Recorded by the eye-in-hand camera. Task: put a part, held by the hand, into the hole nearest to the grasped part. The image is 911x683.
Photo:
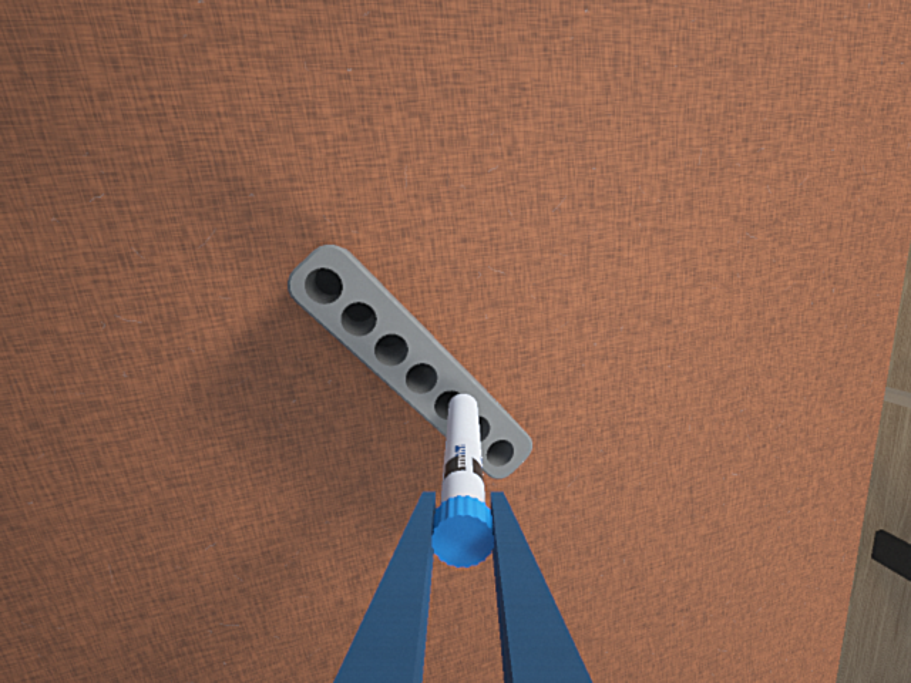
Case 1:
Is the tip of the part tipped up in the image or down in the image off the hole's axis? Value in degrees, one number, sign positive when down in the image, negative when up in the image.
-2
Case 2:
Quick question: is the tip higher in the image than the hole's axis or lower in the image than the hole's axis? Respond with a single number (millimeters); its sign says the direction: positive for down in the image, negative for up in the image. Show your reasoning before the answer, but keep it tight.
Tip at x=462, y=406, hole at x=449, y=405
Gap along the axis ≈ 3.5 mm
Pushed straight in, it lands at x=461, y=403
Its miss has a component of 0.1 px up in the image
Scale that way ≈ 1.78 px/mm
Offset = 0.1 / 1.78 = 0.1 mm
Answer: -0.1
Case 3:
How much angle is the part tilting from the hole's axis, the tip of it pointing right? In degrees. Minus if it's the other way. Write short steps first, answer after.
Tip at x=462, y=406
50 mm back along its center line: x=462, y=459
If it were straight, that would be at x=494, y=453
The difference has a component of 30.6 px left
At about 2.45 px/mm, that's 30.6 / 2.45 = 12.5 mm
Its back end leans asin(12.5 / 50) = 14° that way, so its tip points right
Answer: 14
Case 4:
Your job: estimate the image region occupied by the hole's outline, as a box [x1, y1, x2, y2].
[434, 390, 464, 419]
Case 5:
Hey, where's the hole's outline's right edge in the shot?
x=464, y=403
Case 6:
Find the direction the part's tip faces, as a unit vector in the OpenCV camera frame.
[0.00, -0.25, 0.97]
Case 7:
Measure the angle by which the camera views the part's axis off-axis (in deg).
24
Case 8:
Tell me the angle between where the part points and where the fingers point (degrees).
0
